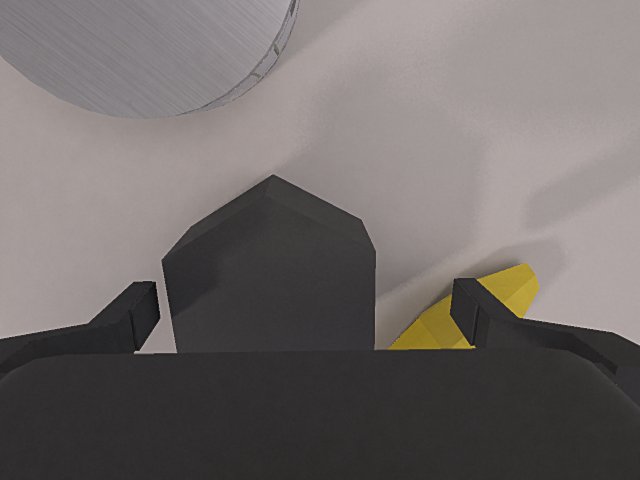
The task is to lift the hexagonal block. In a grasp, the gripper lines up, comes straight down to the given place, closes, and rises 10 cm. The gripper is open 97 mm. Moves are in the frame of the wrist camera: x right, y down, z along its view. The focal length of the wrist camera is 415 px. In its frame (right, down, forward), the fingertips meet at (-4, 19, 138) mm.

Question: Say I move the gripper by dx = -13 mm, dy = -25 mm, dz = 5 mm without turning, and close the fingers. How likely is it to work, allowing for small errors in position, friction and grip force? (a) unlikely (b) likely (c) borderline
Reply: c
